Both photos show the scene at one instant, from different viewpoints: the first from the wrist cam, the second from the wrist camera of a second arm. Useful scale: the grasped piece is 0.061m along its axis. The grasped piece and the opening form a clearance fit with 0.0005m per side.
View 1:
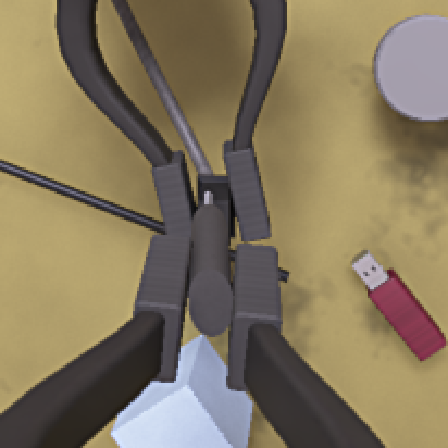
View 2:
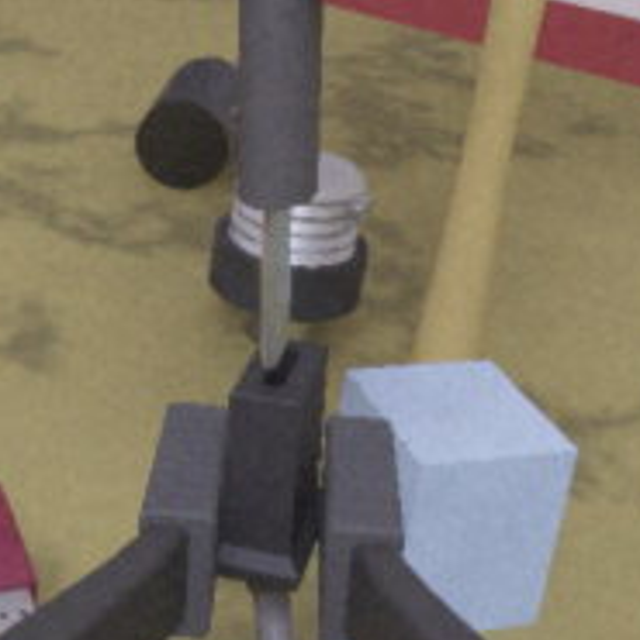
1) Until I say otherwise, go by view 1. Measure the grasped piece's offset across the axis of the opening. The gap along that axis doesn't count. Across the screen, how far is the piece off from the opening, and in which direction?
2.0 mm to the left
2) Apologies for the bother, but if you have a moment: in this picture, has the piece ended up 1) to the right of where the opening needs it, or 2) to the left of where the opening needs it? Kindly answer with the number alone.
2
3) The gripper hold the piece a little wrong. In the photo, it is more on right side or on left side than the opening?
Left side
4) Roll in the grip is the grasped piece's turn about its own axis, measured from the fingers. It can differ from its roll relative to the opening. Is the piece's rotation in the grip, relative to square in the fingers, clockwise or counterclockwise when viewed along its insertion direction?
Counterclockwise
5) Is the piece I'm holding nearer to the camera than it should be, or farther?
It's nearer than it should be.
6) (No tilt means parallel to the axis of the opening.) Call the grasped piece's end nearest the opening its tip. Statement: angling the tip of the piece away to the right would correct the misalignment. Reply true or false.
true
